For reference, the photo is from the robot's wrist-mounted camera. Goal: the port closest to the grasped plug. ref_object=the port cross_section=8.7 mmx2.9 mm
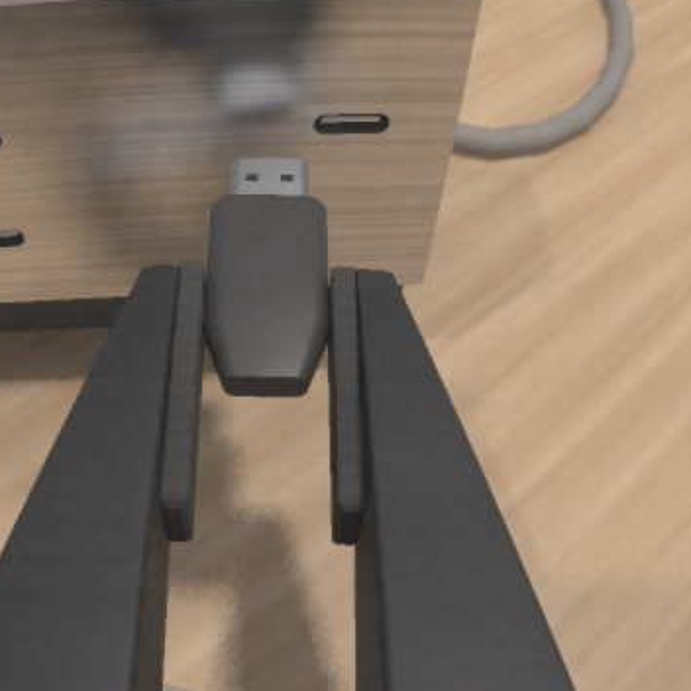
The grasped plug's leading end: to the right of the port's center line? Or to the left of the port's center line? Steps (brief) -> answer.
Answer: Tip at [269, 164], port at [351, 123]
Gap along the axis ≈ 4.6 mm
Pushed straight in, it lands at [266, 137]
Its miss has a component of 86.2 px left
Scale that way ≈ 8.93 px/mm
Offset = 86.2 / 8.93 = 9.7 mm
So: left
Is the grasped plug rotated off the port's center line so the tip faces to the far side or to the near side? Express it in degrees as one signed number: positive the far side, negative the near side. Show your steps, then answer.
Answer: Tip at [269, 164]
20 mm back along its center line: [266, 310]
If it were straight, that would be at [285, 306]
The difference has a component of 1.9 px to the far side
At about 6.69 px/mm, that's 1.9 / 6.69 = 0.3 mm
Its tail end leans asin(0.3 / 20) = 1° that way, so its tip points to the near side
So: -1
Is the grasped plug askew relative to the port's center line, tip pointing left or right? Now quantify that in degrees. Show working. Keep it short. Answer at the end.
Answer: Tip at [269, 164]
20 mm back along its center line: [266, 310]
If it were straight, that would be at [285, 306]
The difference has a component of 19.7 px left
At about 10.53 px/mm, that's 19.7 / 10.53 = 1.9 mm
Its tail end leans asin(1.9 / 20) = 5° that way, so its tip points right
So: 5 degrees right
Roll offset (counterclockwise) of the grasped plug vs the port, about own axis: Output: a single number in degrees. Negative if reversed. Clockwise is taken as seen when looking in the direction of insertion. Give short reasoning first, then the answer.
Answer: Across its tip, its midline runs from [232, 164] to [307, 165]
Matched to the port, that would run from [232, 163] to [307, 165]
So it's rolled about 1° counterclockwise
So: +1
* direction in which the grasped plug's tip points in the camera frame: [0.02, -0.81, 0.58]
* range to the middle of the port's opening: 10.6 cm
